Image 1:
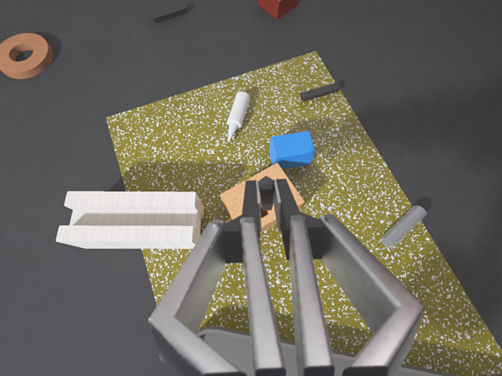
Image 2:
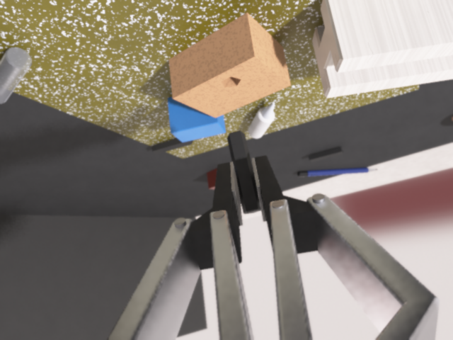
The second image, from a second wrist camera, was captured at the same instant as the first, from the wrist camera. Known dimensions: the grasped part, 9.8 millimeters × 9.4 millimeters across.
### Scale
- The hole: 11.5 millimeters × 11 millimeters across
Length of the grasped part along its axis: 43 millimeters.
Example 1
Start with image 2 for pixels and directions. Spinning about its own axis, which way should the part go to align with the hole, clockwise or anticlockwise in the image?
It should go anticlockwise.
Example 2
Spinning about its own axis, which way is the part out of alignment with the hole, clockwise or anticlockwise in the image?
It's out clockwise.
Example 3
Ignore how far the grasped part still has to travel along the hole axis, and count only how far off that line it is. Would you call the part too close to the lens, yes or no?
Yes
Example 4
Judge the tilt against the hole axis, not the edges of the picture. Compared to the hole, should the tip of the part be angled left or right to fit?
Right.
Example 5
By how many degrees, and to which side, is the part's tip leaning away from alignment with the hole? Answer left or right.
4 degrees, left
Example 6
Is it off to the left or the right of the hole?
left
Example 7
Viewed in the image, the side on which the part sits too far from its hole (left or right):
Left
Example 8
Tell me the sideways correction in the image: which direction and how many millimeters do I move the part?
Right, 1.7 mm
